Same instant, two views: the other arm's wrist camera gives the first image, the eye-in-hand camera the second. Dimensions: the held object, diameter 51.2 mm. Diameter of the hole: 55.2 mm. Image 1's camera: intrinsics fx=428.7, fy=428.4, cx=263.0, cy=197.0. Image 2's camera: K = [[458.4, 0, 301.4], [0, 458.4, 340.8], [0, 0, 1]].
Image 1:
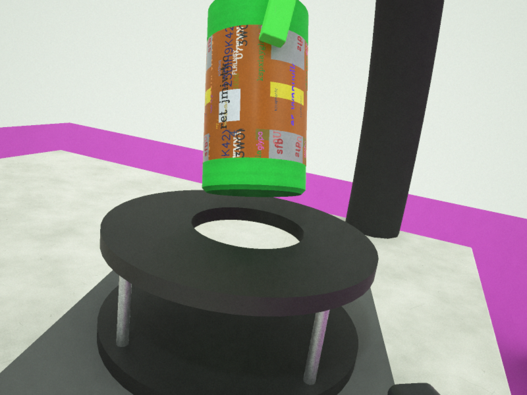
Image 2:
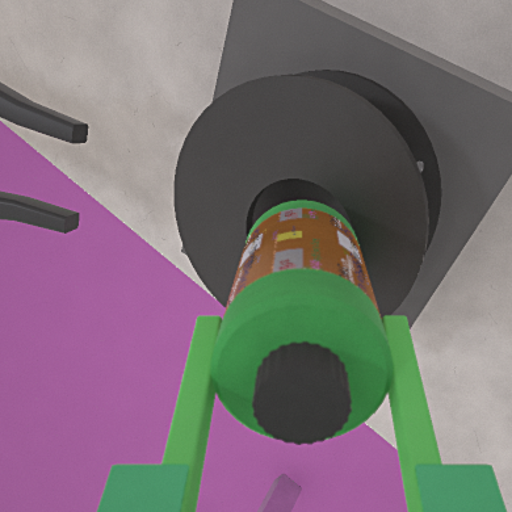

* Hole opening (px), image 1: (248, 225)
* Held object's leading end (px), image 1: (253, 193)
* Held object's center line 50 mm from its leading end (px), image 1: (256, 94)
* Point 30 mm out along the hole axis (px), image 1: (256, 165)
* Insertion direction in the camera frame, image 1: [-0.13, 0.95, 0.27]
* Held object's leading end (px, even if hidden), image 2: (301, 256)
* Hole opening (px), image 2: (298, 238)
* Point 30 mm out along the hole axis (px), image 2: (272, 261)
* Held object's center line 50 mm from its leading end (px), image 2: (301, 308)
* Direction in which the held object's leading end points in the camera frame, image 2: [0.00, -0.53, 0.85]
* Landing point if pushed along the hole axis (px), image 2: (312, 245)
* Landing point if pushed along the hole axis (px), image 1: (250, 220)
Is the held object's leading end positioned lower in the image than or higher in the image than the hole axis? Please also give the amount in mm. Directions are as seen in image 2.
Lower, 2 mm
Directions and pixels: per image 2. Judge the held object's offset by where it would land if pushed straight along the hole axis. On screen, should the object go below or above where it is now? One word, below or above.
above
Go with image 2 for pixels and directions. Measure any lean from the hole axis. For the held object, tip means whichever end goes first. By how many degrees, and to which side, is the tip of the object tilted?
21° to the left
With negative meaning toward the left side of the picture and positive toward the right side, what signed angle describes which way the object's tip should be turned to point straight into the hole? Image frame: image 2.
+21°
